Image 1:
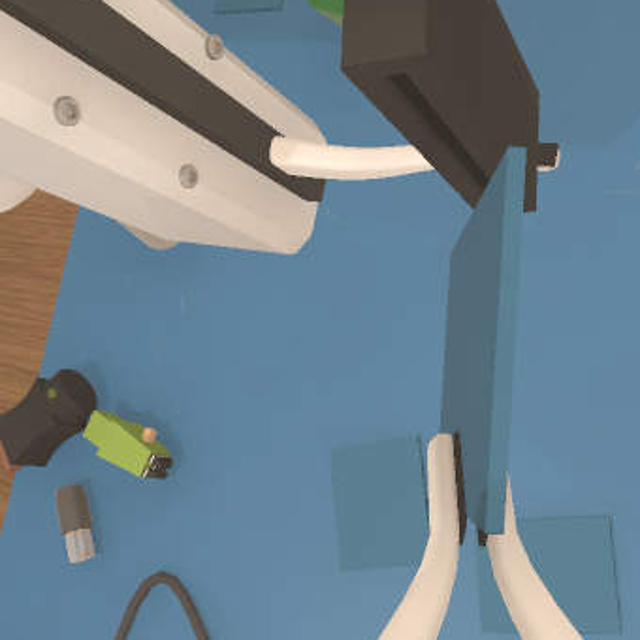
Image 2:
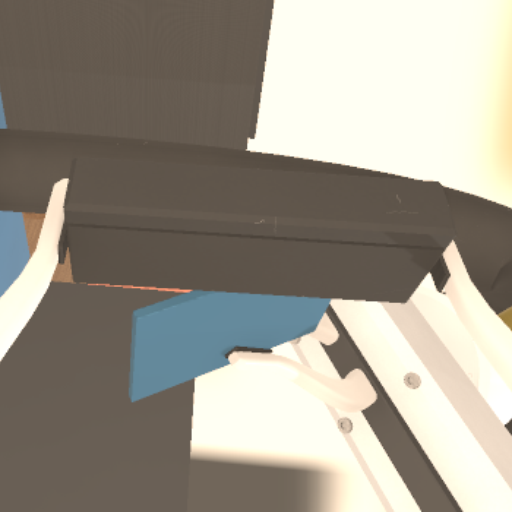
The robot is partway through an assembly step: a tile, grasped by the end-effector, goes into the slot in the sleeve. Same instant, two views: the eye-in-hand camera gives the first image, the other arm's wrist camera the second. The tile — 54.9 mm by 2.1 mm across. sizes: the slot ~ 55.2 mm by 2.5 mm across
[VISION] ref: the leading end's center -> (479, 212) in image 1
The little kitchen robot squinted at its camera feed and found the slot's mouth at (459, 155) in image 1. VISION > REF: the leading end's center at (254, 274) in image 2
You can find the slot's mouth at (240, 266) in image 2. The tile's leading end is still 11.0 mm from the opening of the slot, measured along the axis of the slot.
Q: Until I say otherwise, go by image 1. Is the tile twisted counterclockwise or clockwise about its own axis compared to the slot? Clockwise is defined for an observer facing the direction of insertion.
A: clockwise
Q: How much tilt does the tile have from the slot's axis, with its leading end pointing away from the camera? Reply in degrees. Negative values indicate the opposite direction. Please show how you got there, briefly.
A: If it were straight, the tile would be seen about 73° from end-on
It's seen about 74° from end-on
Its tail end leans 74 - 73 = 1° away from the camera, so its leading end points toward the camera
Answer: -1
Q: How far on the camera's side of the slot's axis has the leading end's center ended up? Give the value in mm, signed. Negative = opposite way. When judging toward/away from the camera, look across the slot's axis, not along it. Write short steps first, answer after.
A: Image 1: leading end at (479, 212), slot at (459, 155)
Image 2: leading end at (254, 274), slot at (240, 266)
Let g be the gap along the axis, d the offset away from image 1's camera, and s the offset to the right in image 1
s ≈ 3.4 mm
In image 1 it looks 8.1 mm out along the axis: 0.93 g + 0.36 d - 0.01 s = 8.1
In image 2 it looks 3.3 mm across the axis (right is positive): -0.84 d - 0.54 s = 3.3
Solving: g = 11.1 mm, d = -6.1 mm
Answer: 6.1
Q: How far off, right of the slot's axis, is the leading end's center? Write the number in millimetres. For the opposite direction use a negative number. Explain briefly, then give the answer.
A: Leading end at (479, 212), slot at (459, 155)
Gap along the axis ≈ 11.0 mm
Pushed straight in, it lands at (482, 140)
Its miss has a component of 22.4 px right
Scale that way ≈ 6.5 px/mm
Offset = 22.4 / 6.5 = 3.4 mm
Answer: 3.4
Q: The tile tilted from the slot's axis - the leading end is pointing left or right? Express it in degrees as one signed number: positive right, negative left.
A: 1
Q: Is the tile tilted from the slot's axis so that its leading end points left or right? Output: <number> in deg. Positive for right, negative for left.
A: 1
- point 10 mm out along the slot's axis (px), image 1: (457, 217)
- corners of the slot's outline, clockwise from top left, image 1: (385, 78), (403, 75), (508, 206), (495, 207)
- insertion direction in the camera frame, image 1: [0.04, -1.00, 0.06]
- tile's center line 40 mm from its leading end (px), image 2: (228, 354)
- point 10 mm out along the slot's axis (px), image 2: (233, 291)
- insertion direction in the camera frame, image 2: [0.06, -0.65, -0.76]
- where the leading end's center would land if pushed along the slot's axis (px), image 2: (263, 246)
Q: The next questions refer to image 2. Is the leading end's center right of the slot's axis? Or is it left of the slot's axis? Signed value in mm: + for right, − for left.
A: 3.2
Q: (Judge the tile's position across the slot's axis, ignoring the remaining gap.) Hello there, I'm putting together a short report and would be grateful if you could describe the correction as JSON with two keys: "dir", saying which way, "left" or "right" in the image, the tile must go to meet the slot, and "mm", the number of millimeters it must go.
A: {"dir": "left", "mm": 3.2}
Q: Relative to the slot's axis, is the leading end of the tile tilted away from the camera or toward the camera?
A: away
